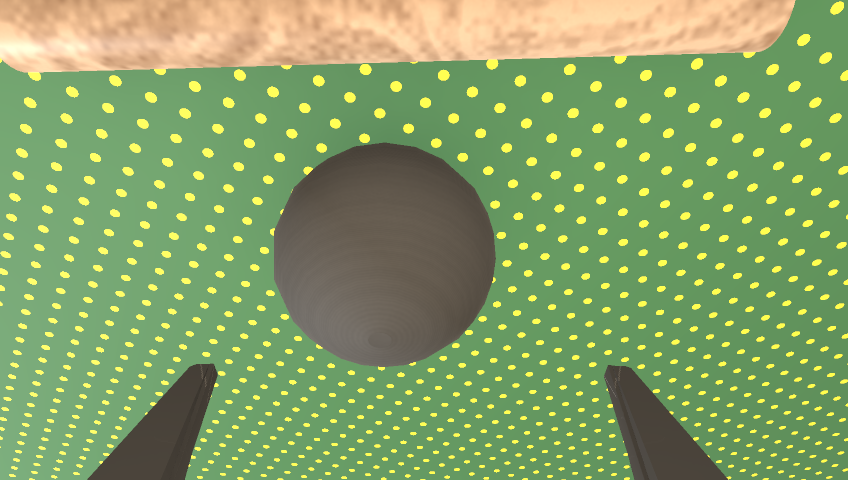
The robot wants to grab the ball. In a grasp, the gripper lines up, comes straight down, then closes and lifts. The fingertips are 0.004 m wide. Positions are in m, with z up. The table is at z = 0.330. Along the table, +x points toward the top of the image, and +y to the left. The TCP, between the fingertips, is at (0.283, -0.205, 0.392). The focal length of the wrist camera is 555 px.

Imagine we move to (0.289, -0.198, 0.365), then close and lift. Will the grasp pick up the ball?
Yes

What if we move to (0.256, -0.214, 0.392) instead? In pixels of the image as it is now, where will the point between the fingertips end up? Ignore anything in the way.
(448, 434)

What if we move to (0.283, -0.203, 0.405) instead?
(401, 420)

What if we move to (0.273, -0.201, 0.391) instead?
(393, 388)

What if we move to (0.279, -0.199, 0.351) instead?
(391, 261)
